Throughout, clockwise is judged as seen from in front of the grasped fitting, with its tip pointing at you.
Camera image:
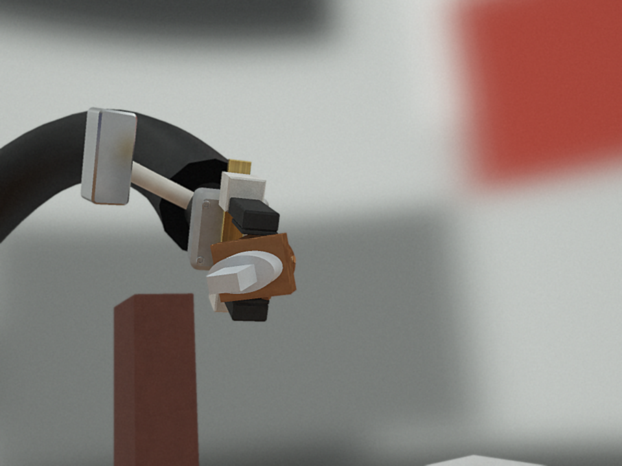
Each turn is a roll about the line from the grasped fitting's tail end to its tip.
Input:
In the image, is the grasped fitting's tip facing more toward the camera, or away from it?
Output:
Toward

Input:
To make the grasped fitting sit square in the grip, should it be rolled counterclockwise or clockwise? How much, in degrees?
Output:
Clockwise, 18°
